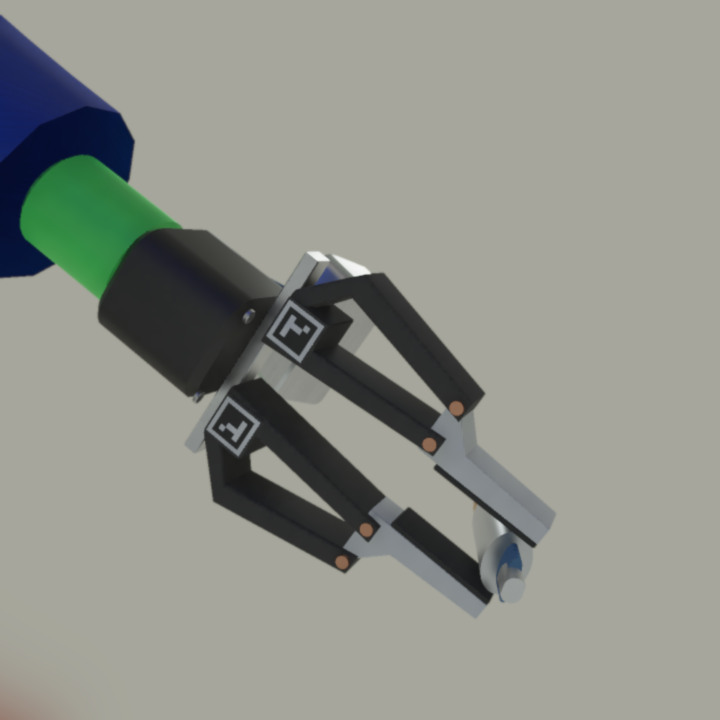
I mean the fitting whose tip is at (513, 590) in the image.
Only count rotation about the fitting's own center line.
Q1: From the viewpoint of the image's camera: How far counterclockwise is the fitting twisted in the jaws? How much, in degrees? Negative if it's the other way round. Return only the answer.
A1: 17.6

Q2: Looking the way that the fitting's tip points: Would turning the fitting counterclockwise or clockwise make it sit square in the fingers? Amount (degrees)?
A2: 17.6 deg counterclockwise
